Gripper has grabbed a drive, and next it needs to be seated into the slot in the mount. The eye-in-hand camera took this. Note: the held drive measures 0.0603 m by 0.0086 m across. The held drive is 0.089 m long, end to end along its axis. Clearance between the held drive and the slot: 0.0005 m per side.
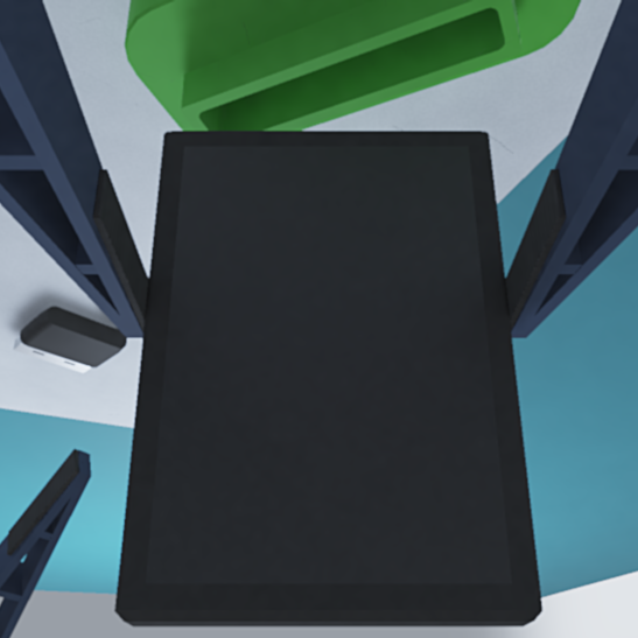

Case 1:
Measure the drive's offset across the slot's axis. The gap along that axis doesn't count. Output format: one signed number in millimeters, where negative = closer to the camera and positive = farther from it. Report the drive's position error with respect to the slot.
1.6

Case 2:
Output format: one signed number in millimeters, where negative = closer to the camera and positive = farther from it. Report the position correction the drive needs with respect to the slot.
-1.6

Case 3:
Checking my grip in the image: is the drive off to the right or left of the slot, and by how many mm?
Left, 3.4 mm

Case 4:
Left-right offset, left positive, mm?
3.4 mm

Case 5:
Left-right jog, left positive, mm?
-3.4 mm

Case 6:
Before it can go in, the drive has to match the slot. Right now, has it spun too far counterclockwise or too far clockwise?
clockwise

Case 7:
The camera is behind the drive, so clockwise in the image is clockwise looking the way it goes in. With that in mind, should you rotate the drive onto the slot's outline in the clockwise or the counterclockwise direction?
Rotate it in the counterclockwise direction.
